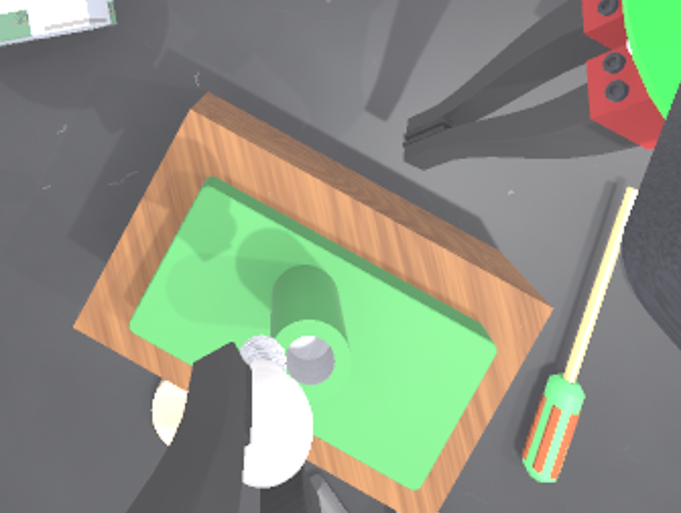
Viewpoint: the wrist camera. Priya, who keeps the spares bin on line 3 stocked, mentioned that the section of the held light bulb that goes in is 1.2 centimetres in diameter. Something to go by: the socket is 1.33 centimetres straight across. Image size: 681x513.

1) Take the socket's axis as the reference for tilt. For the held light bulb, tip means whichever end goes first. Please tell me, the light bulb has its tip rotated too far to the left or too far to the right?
Too far to the left.

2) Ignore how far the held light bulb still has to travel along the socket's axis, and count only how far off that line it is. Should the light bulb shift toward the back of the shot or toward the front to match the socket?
Toward the back

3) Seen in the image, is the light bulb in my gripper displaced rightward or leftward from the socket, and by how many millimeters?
Leftward, 13 mm

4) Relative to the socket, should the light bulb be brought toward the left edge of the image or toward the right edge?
It should be brought toward the right edge.
